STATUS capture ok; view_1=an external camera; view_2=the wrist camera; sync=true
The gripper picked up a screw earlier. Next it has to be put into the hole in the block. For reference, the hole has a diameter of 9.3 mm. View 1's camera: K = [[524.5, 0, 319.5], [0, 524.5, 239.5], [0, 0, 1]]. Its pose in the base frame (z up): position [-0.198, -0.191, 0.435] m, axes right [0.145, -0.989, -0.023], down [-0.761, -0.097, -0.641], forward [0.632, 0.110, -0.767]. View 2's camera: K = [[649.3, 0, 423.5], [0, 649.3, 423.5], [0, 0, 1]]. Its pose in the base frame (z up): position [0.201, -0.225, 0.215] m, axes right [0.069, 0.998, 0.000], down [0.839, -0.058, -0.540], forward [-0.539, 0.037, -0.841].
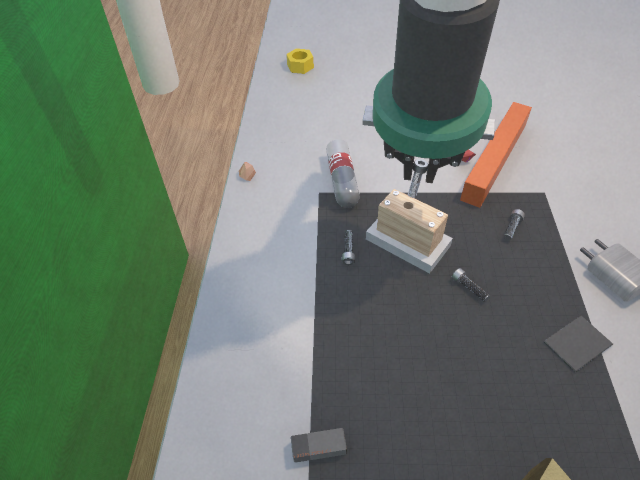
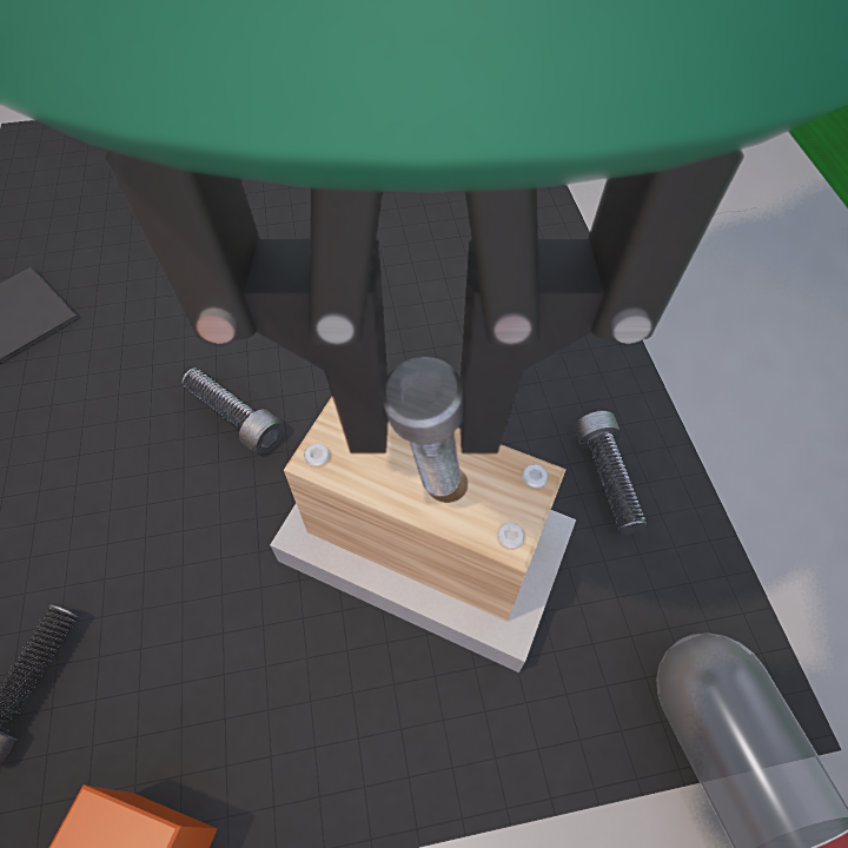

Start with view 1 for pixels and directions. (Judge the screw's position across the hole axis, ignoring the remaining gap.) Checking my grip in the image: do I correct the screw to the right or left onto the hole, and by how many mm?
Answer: Left, 1.6 mm
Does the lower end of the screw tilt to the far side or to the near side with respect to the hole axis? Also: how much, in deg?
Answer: 5.7° to the near side
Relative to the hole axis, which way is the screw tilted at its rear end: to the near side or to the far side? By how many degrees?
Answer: 5.7° to the far side
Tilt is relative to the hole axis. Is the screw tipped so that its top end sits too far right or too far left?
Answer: right
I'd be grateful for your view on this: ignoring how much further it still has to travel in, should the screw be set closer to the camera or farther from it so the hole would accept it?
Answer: closer
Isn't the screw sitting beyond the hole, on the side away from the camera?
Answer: Yes
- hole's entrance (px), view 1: (408, 205)
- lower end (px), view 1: (411, 195)
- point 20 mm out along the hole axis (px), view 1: (410, 189)
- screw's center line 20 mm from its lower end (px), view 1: (417, 177)
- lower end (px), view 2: (440, 478)
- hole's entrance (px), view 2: (446, 483)
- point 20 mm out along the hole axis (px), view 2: (450, 434)
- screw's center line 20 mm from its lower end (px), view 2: (431, 434)
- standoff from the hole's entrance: 9.7 mm
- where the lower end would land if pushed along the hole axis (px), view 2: (439, 499)
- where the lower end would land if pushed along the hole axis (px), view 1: (410, 202)
